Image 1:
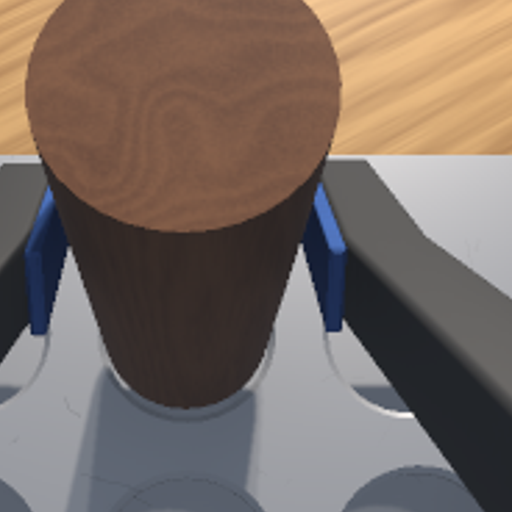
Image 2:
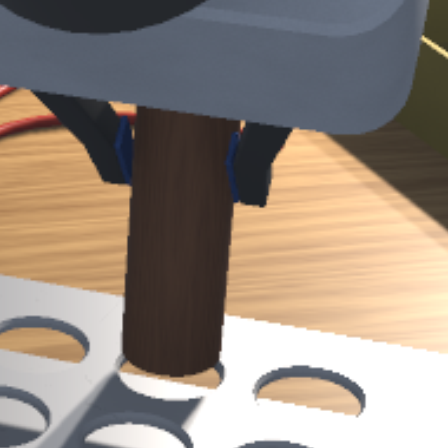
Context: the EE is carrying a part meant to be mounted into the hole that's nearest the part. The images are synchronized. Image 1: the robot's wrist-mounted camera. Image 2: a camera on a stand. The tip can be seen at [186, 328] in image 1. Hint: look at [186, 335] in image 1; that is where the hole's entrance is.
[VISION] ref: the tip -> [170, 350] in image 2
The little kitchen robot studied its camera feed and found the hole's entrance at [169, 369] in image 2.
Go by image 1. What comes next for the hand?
It's lined up and straight, so slide it straight in.
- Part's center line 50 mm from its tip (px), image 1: [185, 239]
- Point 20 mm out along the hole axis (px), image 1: [186, 308]
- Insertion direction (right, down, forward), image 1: [0.00, 0.39, 0.92]
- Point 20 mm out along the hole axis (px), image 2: [174, 312]
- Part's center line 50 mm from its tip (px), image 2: [181, 202]
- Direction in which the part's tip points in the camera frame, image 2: [0.02, 0.87, 0.50]
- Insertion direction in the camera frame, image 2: [0.02, 0.87, 0.50]
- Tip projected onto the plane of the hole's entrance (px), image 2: [169, 370]
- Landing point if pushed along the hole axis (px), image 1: [186, 337]
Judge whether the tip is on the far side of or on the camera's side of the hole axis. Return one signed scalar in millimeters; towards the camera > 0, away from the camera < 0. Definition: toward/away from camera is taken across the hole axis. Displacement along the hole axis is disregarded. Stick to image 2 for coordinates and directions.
0.3
